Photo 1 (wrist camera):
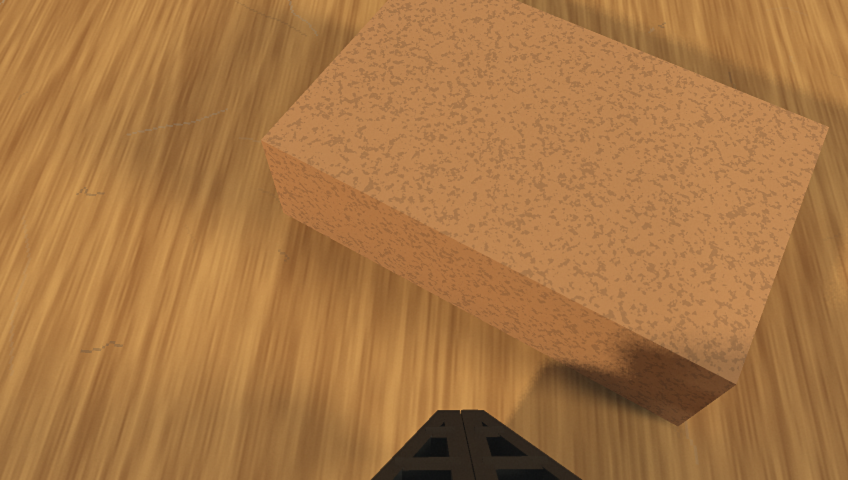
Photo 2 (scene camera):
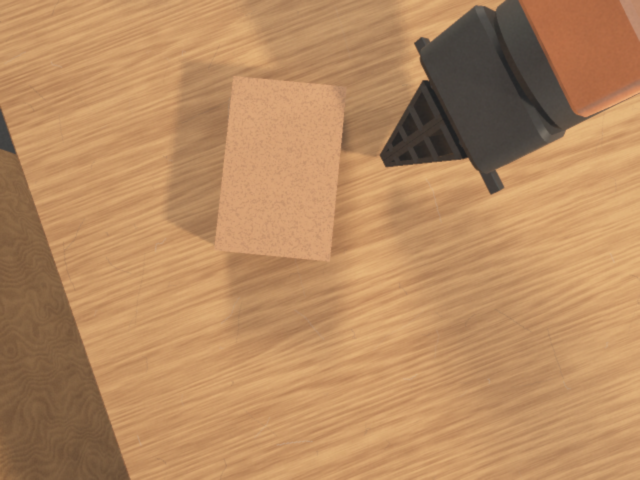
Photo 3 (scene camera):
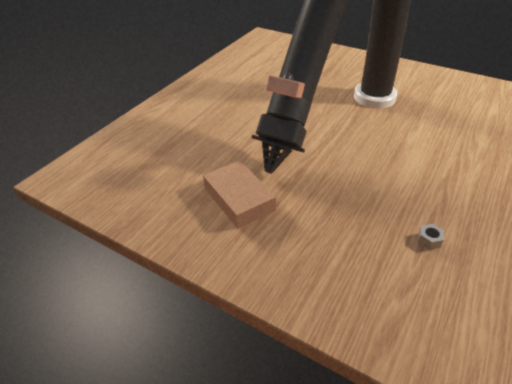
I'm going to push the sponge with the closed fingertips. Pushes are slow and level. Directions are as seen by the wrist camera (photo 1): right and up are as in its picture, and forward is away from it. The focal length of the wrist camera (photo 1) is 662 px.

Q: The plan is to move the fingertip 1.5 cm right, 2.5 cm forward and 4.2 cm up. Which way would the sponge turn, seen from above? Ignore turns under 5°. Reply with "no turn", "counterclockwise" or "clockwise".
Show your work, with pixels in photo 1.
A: The push goes from (459, 444) to (517, 232).
In photo 1, it goes mostly up.
The center of mass is at (538, 172).
The push's line passes through the center of mass.
Pushing up, through the center of mass, slides it with almost no turn.
Answer: no turn

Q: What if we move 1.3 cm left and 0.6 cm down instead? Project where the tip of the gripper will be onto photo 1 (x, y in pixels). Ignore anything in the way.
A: (394, 473)

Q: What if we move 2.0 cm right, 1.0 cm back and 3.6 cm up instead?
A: (572, 266)

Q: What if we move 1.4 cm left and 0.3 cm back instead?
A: (386, 449)

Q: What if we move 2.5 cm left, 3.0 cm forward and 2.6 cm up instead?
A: (352, 298)

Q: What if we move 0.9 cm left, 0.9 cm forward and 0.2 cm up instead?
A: (416, 422)
